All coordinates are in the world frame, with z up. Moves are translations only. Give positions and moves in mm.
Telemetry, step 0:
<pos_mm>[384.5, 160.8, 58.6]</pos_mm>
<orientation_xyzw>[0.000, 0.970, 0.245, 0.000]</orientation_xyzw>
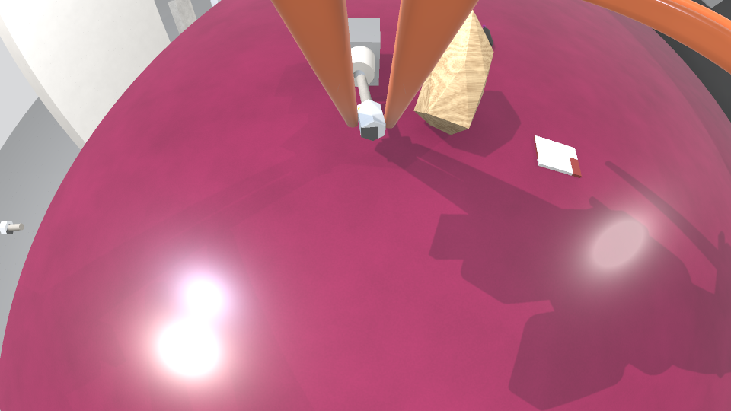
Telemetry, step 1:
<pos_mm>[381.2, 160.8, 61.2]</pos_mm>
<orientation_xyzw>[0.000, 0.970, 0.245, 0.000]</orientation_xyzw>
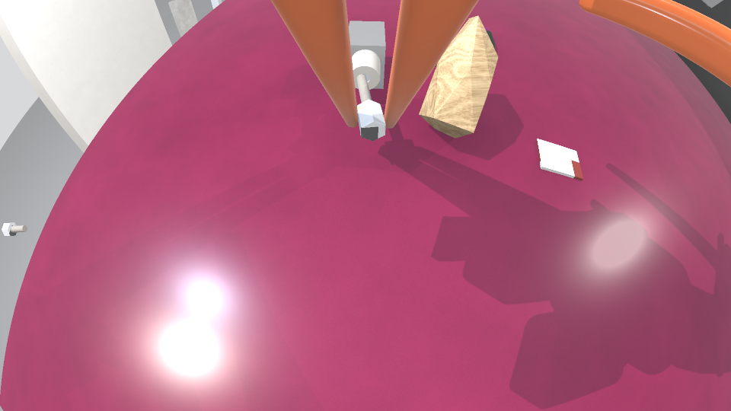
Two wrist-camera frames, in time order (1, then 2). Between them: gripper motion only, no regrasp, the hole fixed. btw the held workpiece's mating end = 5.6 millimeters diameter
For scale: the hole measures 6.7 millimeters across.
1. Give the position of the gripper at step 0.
[384.5, 160.8, 58.6]

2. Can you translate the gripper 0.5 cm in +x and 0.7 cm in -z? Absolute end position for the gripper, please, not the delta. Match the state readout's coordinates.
[386.2, 160.8, 54.2]
